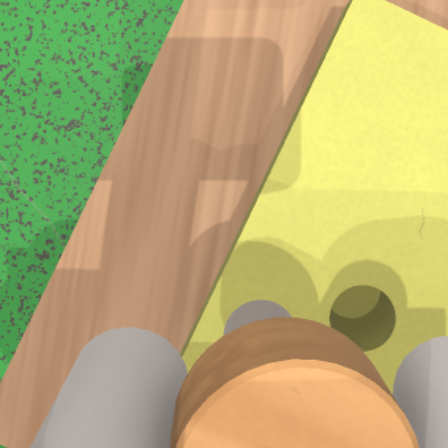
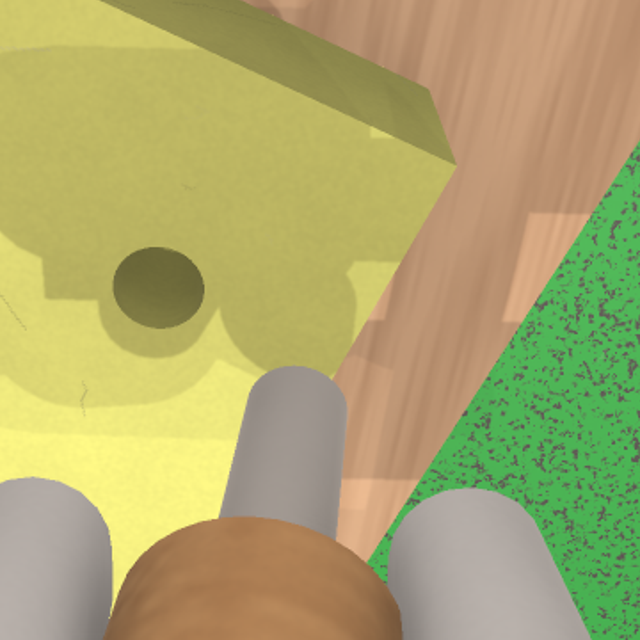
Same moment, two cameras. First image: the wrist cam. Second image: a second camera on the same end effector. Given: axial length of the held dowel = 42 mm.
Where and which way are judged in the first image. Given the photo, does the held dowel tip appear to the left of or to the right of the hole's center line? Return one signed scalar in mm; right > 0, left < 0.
-15

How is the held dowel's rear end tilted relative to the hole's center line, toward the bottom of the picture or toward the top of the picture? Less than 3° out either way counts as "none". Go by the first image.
none

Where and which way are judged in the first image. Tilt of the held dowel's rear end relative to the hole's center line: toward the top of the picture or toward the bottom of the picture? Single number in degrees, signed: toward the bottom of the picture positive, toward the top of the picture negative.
+1

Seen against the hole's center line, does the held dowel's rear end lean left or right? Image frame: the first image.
Right

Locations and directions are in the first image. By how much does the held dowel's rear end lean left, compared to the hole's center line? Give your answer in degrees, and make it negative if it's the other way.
-6

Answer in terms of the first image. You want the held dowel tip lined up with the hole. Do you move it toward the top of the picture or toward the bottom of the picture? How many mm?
Down, 3 mm

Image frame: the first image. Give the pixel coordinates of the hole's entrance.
[362, 318]

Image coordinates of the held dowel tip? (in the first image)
[259, 334]

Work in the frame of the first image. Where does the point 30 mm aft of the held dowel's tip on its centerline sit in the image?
[282, 429]

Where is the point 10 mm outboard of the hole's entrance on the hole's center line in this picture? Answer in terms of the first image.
[369, 337]

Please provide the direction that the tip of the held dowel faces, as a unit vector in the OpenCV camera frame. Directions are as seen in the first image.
[-0.11, 0.00, 0.99]

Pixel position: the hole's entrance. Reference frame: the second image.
[158, 288]

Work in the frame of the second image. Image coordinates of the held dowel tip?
[298, 403]

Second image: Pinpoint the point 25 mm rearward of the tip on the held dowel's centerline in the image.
[266, 593]

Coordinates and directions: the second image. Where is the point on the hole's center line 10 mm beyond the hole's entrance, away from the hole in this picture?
[147, 335]

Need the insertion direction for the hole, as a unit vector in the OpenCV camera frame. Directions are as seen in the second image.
[0.04, -0.36, 0.93]

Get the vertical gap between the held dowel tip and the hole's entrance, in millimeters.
17 mm

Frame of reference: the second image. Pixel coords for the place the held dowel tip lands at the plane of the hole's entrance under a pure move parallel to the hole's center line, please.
[297, 311]

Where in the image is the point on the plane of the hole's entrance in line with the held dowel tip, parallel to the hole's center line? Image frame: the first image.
[262, 301]

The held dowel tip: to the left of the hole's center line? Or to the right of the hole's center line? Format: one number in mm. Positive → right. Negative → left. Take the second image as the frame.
+15

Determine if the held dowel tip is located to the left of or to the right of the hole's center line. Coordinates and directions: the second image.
Right
